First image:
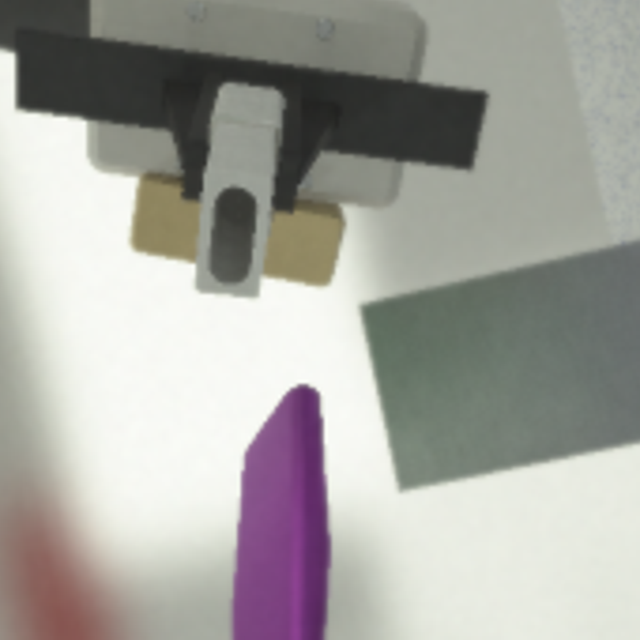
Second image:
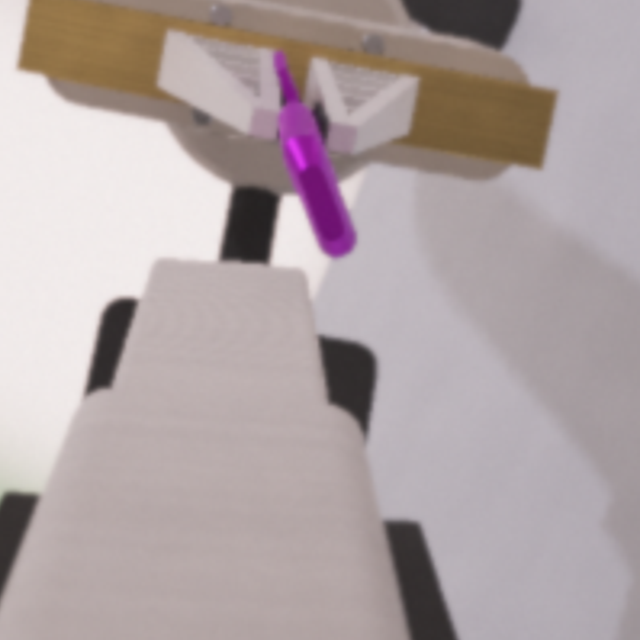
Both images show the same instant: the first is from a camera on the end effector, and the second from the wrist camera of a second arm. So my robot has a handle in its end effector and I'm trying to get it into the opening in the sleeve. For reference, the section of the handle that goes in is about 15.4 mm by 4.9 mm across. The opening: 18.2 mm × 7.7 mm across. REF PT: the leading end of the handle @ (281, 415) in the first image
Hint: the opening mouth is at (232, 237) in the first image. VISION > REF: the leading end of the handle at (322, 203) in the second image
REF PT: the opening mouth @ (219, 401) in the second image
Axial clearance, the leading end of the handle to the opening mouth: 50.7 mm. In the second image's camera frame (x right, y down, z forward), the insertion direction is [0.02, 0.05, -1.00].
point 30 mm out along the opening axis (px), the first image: (223, 301)
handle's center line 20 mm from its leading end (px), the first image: (281, 495)
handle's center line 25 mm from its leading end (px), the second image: (312, 168)
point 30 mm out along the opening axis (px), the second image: (226, 303)
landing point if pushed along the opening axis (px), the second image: (353, 324)
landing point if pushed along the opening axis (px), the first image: (283, 280)

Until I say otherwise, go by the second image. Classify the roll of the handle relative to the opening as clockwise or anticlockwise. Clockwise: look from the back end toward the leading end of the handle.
clockwise

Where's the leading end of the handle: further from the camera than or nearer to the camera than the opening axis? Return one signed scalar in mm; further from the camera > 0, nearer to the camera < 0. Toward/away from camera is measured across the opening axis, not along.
-5.4

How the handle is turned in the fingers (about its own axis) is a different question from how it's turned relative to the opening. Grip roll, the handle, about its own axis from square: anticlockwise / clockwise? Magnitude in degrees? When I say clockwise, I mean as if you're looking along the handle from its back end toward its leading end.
32° clockwise

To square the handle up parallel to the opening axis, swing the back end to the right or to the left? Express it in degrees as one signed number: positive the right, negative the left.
0

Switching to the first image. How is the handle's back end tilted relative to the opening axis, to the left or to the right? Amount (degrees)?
0°
